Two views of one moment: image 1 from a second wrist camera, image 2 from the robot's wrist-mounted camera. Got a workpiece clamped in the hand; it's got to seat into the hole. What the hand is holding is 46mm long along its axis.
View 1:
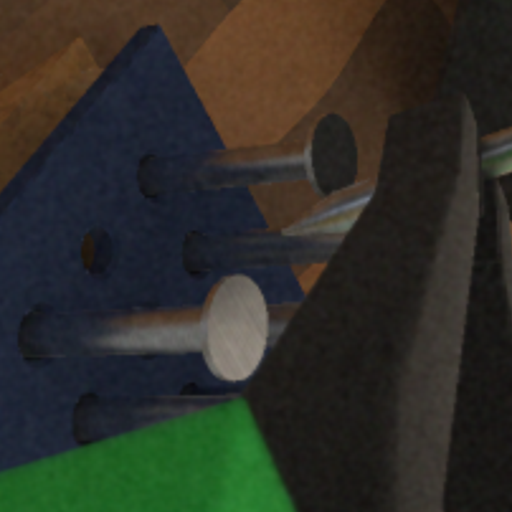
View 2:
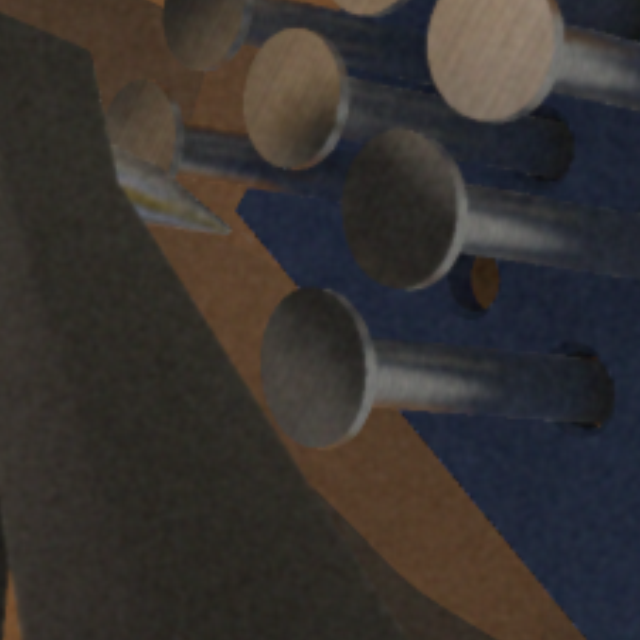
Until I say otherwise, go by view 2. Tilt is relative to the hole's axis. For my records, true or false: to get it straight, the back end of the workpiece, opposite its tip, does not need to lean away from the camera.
True
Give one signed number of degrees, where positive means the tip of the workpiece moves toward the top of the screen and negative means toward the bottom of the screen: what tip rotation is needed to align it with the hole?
15.9
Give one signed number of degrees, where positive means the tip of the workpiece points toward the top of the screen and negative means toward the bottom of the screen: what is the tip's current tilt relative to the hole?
-15.9
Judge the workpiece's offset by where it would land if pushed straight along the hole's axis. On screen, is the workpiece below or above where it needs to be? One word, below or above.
above
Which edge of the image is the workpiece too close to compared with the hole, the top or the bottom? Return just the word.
top
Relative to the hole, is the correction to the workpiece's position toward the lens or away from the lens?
Toward the lens
